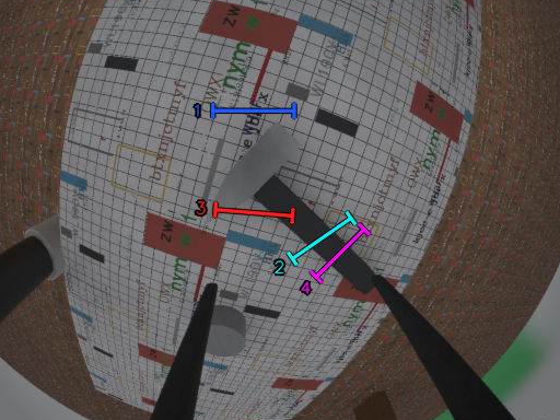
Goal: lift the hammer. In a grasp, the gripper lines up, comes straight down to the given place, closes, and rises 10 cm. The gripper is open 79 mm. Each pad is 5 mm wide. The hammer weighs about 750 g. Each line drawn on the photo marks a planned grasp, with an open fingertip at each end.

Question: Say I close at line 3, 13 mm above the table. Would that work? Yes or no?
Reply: No
